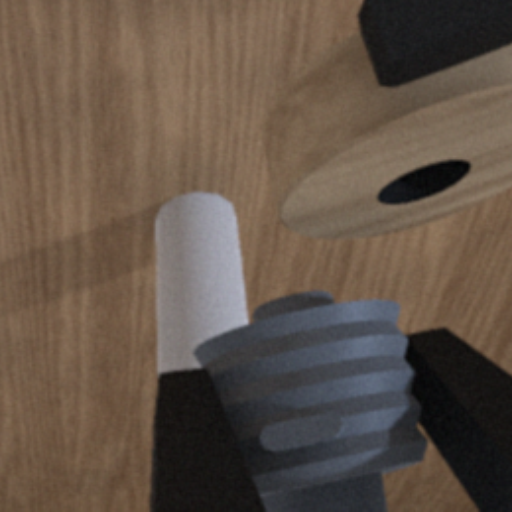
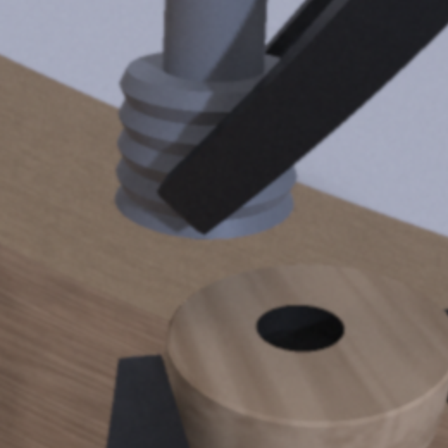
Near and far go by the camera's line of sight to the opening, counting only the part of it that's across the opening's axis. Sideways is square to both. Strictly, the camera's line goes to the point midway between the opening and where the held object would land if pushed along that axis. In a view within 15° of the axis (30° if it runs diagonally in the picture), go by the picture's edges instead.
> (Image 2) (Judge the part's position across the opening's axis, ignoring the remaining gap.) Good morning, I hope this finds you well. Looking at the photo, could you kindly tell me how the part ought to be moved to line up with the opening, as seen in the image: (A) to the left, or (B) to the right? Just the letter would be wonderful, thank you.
B
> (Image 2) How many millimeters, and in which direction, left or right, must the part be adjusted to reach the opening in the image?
20.9 mm, right
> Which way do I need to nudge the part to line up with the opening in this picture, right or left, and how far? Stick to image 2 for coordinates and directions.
Right, 20.9 mm
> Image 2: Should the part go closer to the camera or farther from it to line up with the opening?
Closer
